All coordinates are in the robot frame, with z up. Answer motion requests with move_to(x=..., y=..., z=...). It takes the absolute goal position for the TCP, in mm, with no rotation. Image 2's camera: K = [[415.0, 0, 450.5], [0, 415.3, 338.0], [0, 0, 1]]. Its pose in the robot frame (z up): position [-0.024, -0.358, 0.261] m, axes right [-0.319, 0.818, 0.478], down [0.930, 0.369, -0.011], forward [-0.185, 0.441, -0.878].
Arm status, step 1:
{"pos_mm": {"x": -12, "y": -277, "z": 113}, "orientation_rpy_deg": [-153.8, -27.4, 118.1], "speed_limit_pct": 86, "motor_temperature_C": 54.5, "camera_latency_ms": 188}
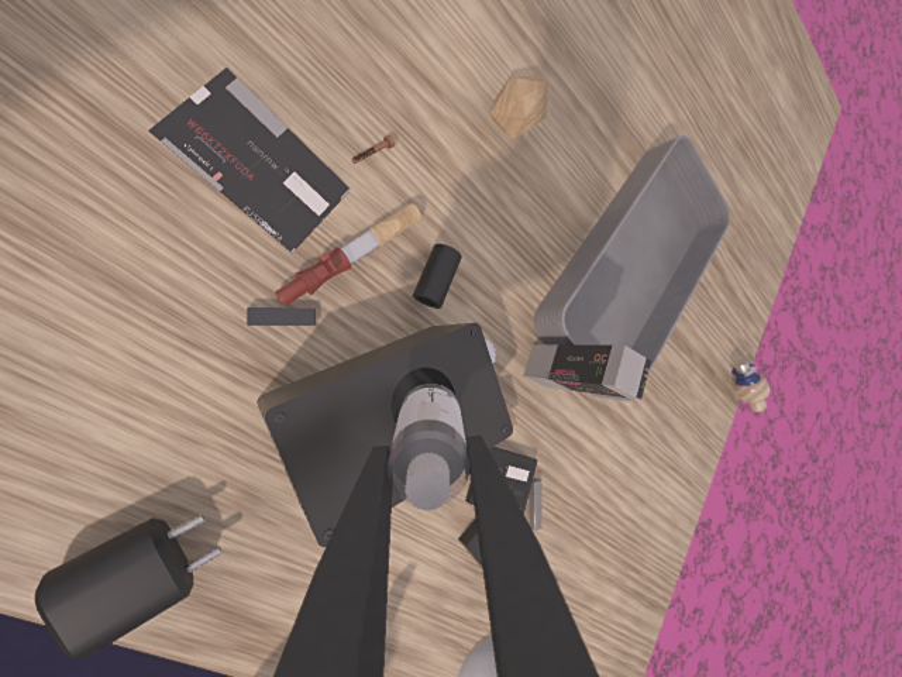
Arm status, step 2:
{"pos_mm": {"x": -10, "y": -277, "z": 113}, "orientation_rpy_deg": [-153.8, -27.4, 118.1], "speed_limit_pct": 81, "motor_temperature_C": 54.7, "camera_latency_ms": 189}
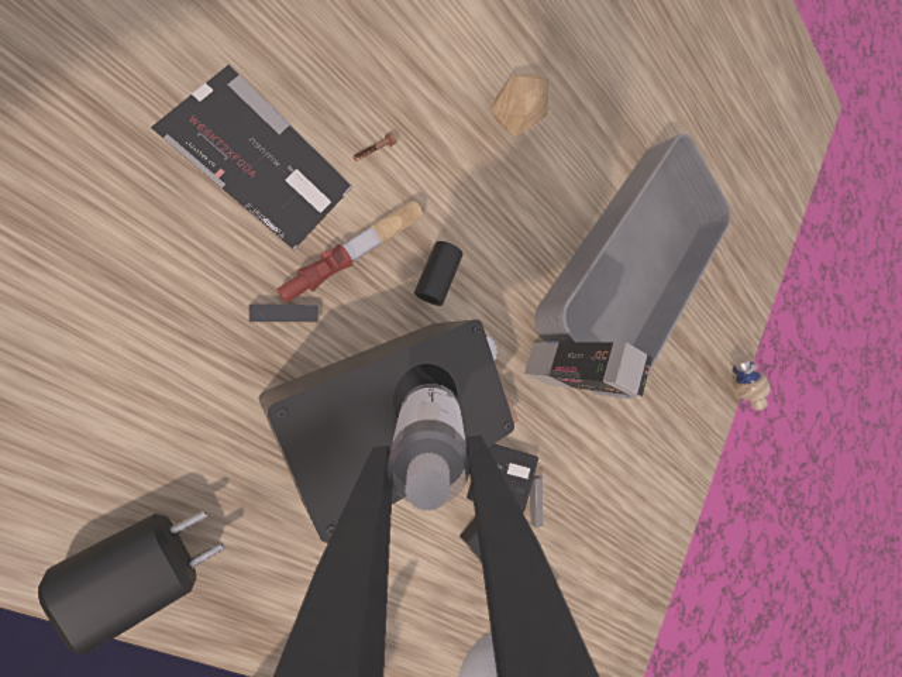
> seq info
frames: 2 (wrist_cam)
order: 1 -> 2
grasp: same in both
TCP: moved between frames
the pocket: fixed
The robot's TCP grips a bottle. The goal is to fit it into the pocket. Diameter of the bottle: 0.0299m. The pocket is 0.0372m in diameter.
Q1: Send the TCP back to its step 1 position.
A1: move_to(x=-12, y=-277, z=113)

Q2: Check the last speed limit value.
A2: 81%

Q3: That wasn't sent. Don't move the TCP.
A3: move_to(x=-10, y=-277, z=113)
